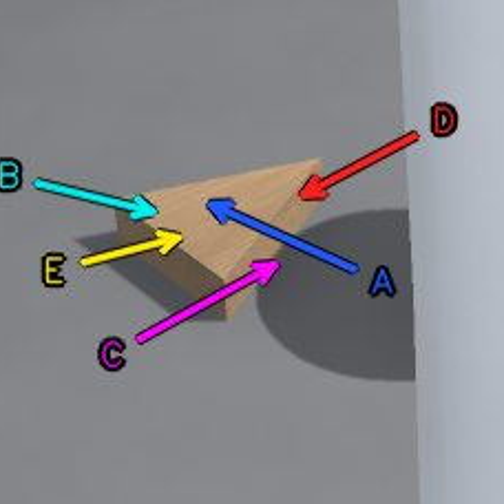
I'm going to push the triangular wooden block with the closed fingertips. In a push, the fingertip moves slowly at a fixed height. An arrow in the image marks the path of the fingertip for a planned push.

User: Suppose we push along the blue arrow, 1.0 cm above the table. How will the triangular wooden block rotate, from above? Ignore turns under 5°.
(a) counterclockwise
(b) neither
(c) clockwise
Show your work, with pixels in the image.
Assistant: The push goes from (354, 269) to (211, 204).
In the image, it goes mostly left.
The center of mass is at (221, 231).
The push's line passes above the center of mass.
Pushing left, above the center of mass, turns it counterclockwise.
Answer: a
